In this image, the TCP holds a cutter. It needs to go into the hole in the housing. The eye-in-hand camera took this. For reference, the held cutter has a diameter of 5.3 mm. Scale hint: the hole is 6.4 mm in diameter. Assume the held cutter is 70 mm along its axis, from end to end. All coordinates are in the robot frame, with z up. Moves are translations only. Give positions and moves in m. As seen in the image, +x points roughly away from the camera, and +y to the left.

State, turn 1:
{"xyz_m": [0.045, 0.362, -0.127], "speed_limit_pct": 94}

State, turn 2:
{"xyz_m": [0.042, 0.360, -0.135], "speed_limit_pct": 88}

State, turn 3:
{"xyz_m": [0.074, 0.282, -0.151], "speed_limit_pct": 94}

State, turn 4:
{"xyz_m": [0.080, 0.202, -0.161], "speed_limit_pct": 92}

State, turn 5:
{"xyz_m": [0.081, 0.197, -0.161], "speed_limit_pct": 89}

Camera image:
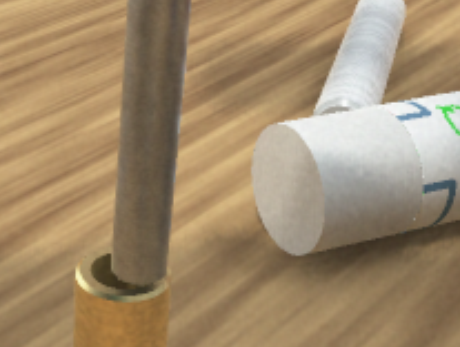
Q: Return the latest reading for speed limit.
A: 89%
